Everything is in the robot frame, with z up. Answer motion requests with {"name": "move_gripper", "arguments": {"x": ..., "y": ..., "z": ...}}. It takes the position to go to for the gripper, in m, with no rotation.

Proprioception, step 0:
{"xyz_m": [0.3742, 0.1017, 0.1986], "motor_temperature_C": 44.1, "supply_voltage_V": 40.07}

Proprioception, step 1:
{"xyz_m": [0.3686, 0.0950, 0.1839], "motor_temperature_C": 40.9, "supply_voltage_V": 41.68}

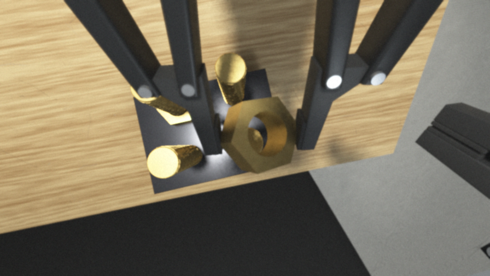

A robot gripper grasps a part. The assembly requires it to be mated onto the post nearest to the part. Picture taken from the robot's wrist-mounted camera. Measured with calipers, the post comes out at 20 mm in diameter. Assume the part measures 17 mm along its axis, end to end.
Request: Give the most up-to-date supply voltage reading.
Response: 41.68 V

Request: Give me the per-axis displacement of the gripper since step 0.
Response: [-0.0056, -0.0067, -0.0147]

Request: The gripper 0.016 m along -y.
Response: {"name": "move_gripper", "arguments": {"x": 0.3686, "y": 0.0790, "z": 0.1839}}
